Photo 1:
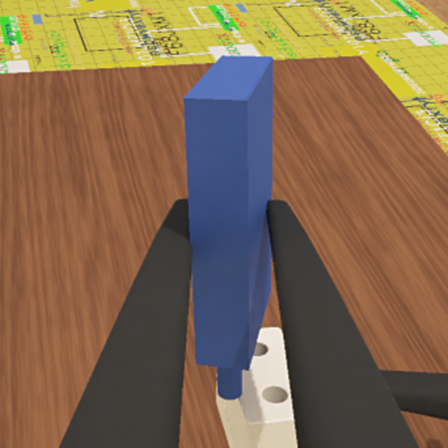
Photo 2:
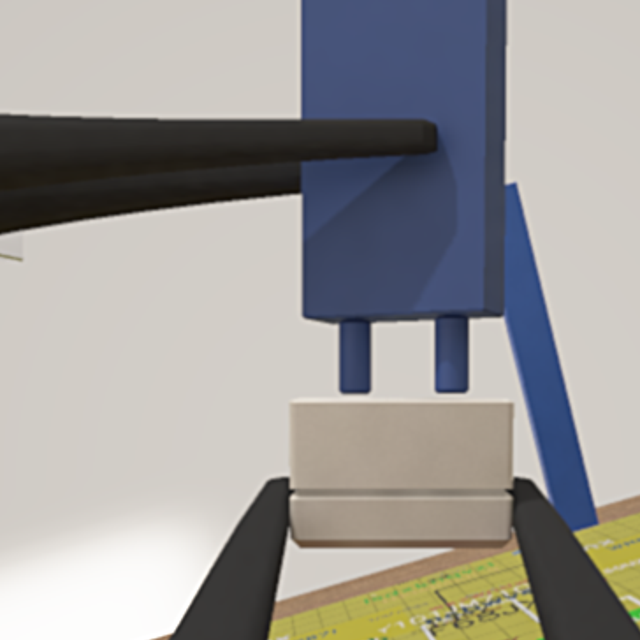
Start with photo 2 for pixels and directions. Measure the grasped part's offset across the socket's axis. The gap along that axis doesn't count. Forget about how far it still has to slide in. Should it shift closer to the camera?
Yes

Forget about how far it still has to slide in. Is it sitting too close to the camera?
No

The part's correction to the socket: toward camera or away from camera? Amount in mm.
Toward camera, 7 mm.

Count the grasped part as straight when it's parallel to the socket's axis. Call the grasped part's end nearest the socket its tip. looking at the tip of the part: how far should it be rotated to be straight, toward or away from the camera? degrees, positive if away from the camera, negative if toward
+2°

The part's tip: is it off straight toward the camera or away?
Toward, by 2°.
